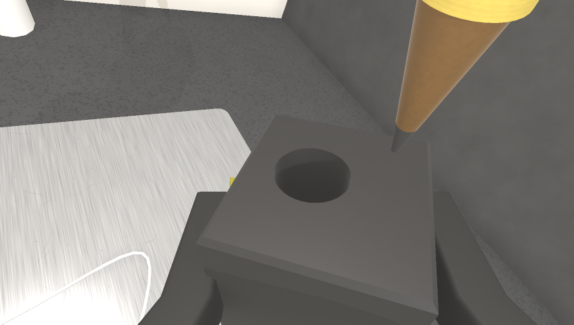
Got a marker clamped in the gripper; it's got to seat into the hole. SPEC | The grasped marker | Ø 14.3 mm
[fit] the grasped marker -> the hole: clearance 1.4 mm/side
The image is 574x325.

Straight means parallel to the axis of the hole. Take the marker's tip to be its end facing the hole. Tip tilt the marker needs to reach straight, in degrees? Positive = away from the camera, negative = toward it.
-12°
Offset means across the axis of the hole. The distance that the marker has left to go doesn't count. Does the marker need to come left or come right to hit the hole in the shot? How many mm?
Left, 15.9 mm
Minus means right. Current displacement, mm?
-15.9 mm
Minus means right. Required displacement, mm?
15.9 mm
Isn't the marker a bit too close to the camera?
No
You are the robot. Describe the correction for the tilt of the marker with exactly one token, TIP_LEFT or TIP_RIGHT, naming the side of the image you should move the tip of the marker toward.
TIP_RIGHT
